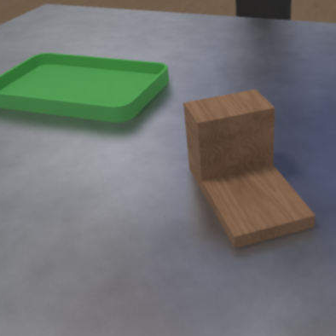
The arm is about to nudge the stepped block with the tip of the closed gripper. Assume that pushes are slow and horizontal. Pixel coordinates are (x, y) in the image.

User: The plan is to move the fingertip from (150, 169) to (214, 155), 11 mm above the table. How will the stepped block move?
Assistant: It slides, and turns clockwise by about 30° (seen from above).
